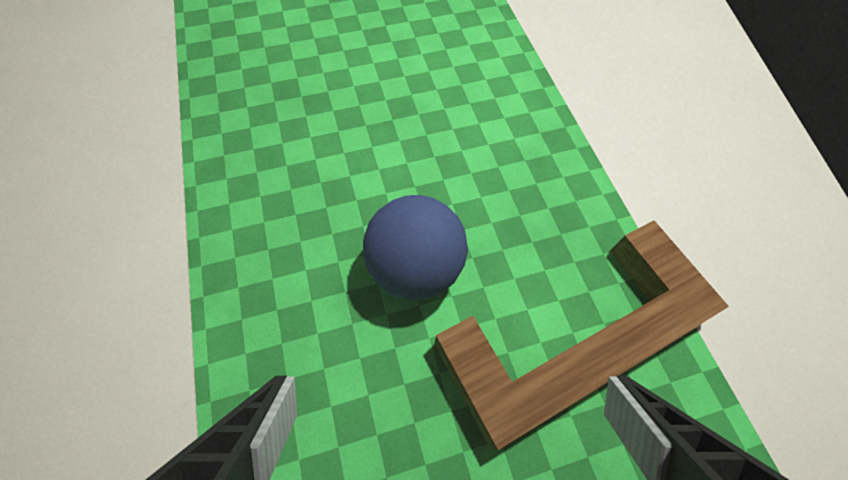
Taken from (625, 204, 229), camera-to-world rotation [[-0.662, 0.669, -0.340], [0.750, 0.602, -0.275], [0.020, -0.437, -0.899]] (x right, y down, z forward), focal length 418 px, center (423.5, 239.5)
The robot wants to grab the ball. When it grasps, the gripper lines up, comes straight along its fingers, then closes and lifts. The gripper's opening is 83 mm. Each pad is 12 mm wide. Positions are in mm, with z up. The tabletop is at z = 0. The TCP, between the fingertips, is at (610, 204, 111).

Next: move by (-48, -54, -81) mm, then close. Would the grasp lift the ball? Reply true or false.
true

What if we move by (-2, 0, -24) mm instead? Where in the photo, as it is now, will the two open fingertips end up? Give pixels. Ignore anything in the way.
(320, 397) and (578, 397)

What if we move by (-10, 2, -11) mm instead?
(336, 378) and (614, 378)
